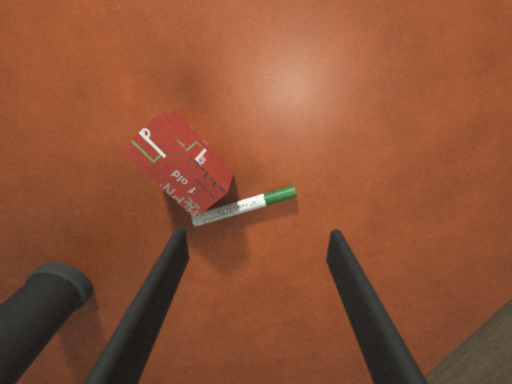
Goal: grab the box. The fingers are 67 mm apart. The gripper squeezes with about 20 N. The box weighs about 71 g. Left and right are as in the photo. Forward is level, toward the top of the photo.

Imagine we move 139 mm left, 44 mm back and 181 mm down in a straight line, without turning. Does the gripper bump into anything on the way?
Yes.
